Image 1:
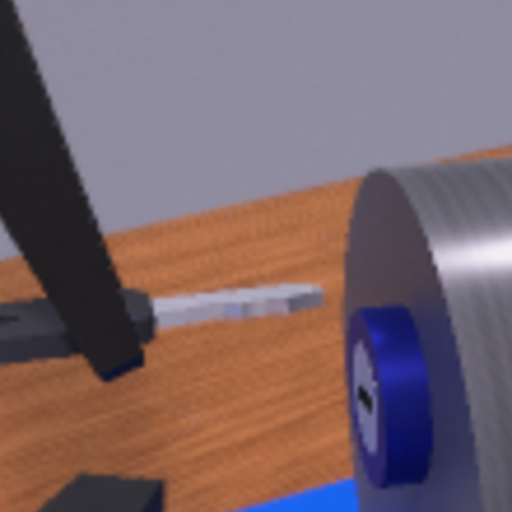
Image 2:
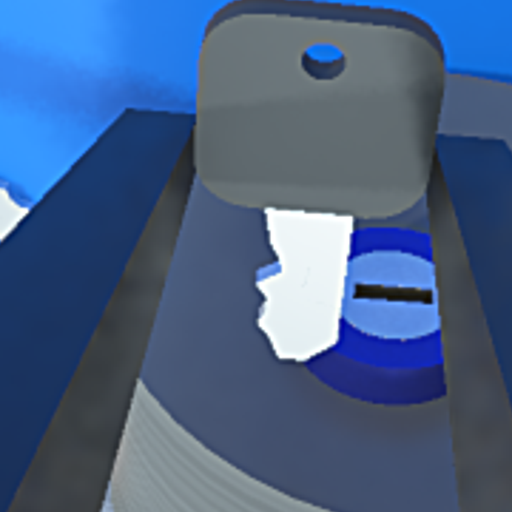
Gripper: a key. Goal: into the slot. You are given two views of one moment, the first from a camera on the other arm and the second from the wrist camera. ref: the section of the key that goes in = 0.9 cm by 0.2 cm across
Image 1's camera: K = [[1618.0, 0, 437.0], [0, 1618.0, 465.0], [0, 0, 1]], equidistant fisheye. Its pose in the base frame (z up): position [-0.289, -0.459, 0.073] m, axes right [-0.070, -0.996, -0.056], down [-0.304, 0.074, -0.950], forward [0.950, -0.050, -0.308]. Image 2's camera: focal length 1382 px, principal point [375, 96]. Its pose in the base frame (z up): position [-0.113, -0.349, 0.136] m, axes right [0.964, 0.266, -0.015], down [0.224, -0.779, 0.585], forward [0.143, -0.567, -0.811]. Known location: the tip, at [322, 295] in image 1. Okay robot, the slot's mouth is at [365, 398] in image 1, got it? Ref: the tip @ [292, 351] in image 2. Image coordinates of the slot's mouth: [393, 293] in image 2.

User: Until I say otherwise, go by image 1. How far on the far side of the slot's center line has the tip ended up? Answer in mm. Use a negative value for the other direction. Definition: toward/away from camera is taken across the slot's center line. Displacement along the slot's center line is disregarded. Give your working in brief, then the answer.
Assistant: Image 1: tip at [322, 295], slot at [365, 398]
Image 2: tip at [292, 351], slot at [393, 293]
Let g be the gap along the axis, d the offset away from image 1's camera, and s the offset downward in image 1
s ≈ -13.8 mm
In image 1 it looks 3.8 mm out along the axis: 0.98 g + 0.18 d + 0.01 s = 3.8
In image 2 it looks -9.9 mm across the axis (right is positive): 0.95 d - 0.33 s = -9.9
Solving: g = 6.8 mm, d = -15.2 mm
Answer: -15.2

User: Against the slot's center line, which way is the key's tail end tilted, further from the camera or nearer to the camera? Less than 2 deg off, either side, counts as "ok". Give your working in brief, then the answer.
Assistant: If it were straight, the key would be seen about 81° from end-on
It's seen about 82° from end-on
Its tail end leans 82 - 81 = 1° further from the camera, so its tip points nearer to the camera
Answer: ok

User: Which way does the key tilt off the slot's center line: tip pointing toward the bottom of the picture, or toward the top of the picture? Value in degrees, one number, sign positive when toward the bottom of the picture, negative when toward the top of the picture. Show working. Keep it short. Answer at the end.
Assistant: Tip at [322, 295]
30 mm back along its center line: [78, 323]
If it were straight, that would be at [78, 323]
The difference has a component of 1.0 px toward the top of the picture
At about 8.27 px/mm, that's 1.0 / 8.27 = 0.1 mm
Its tail end leans asin(0.1 / 30) = 0° that way
Answer: 0

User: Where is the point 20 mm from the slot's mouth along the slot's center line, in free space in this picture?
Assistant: [216, 417]

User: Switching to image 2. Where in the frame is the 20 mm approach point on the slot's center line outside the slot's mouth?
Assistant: [411, 164]

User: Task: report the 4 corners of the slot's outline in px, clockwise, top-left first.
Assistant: [353, 283], [433, 289], [433, 304], [353, 298]

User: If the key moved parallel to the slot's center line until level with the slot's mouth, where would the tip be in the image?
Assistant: [288, 394]

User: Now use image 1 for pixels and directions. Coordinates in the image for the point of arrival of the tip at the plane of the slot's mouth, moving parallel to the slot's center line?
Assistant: [375, 289]

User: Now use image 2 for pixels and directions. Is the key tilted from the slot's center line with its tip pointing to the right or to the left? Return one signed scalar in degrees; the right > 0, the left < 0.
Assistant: -1

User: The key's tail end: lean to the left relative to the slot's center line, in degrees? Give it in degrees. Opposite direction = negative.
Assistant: -1
